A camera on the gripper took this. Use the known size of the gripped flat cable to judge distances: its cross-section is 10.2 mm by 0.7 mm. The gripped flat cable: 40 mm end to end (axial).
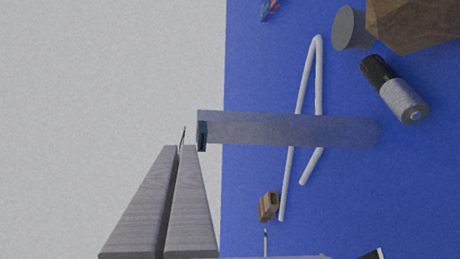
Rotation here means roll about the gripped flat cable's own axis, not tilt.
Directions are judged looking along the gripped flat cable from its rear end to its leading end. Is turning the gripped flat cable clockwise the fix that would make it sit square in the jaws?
no

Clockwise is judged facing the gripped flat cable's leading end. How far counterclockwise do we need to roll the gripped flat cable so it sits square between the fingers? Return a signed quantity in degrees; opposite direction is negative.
-17
